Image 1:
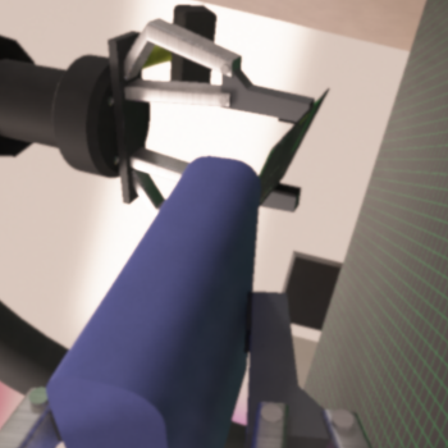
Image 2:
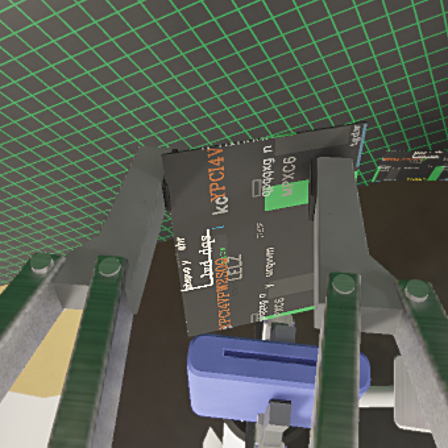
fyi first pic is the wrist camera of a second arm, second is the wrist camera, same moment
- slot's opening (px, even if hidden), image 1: (226, 279)
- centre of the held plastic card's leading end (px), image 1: (245, 205)
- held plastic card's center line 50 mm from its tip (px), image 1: (283, 160)
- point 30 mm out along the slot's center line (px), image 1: (248, 224)
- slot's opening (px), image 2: (283, 358)
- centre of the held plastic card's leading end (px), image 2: (261, 319)
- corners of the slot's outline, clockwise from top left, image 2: (224, 349), (342, 362), (342, 368), (224, 354)
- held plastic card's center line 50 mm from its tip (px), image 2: (264, 229)
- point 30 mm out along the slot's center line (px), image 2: (291, 335)
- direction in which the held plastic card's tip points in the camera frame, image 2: [0.00, 0.74, 0.68]
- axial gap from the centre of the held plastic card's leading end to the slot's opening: 64 mm
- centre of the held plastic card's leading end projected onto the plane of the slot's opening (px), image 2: (251, 373)
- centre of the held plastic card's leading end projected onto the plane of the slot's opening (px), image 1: (201, 308)
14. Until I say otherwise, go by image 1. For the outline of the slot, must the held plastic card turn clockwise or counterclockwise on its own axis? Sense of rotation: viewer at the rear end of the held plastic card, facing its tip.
clockwise
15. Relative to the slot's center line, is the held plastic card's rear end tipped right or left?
right
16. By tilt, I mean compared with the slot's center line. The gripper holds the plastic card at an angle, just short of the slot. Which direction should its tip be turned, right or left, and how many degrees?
Right, 9.8 degrees
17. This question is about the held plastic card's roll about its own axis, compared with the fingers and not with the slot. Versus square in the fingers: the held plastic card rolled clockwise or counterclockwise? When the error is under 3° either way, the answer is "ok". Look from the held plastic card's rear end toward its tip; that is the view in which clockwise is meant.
counterclockwise
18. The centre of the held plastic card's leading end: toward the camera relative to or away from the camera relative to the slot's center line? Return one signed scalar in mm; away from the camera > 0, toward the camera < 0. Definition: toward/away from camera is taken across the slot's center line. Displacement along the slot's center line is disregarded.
16
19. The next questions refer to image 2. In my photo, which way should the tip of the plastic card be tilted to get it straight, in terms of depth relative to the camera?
Away from the camera
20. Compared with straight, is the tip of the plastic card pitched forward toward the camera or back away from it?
The tip is pitched forward toward the camera.
